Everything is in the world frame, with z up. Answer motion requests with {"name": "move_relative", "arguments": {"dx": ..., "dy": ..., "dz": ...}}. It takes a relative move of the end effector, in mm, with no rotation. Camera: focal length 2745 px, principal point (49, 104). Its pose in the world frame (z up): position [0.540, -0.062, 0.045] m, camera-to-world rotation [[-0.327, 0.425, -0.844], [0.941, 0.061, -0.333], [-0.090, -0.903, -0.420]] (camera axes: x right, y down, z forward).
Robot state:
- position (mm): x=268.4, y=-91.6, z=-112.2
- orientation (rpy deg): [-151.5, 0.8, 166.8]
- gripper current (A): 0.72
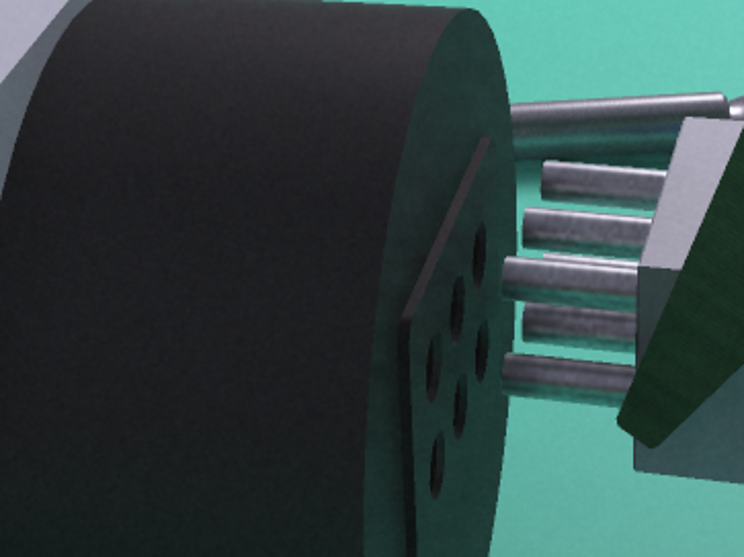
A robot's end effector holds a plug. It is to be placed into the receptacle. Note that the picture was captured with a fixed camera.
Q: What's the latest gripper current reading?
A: 0.72 A
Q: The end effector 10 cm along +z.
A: {"name": "move_relative", "arguments": {"dx": 0.0, "dy": 0.0, "dz": 100.0}}
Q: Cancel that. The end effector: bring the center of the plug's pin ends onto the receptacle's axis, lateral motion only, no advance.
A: {"name": "move_relative", "arguments": {"dx": 19.8, "dy": 0.0, "dz": 0.3}}
